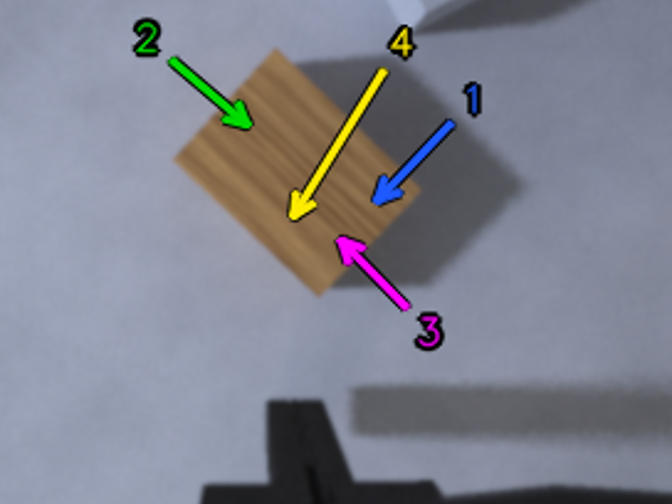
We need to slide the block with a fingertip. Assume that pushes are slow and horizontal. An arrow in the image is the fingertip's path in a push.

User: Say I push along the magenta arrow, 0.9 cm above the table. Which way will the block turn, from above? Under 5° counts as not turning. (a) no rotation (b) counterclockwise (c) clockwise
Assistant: a
